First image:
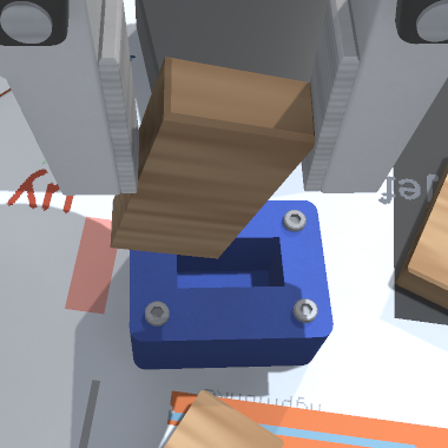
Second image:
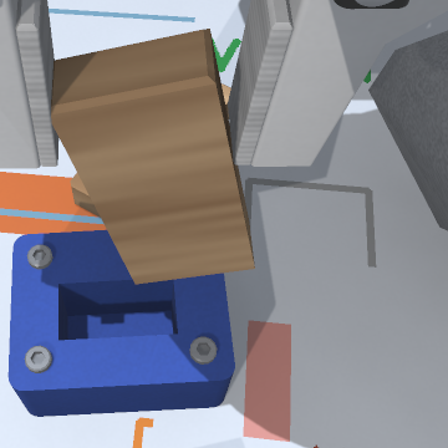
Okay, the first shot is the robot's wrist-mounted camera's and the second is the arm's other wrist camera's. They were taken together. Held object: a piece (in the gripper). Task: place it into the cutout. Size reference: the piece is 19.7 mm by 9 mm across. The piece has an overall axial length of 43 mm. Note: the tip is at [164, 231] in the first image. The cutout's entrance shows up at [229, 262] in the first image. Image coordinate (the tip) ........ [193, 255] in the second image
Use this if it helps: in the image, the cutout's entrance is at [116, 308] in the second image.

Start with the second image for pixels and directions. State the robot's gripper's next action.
Tilt the piece's upper end 13 deg to the right and 5 deg nearer to the camera, pivoting on its tip. Move the piece 13.5 mm to the left and 2.6 mm nearer to the camera. Then push it straight in.

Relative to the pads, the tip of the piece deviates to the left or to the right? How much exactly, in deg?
right, 15 deg
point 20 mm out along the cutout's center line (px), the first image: [240, 214]
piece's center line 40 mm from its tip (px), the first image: [234, 112]
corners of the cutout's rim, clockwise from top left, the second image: [58, 283], [173, 277], [178, 333], [58, 340]
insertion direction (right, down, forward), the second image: [0.04, 0.47, 0.88]
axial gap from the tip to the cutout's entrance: 17.1 mm
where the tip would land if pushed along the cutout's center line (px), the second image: [188, 295]
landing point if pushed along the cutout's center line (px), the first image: [164, 271]
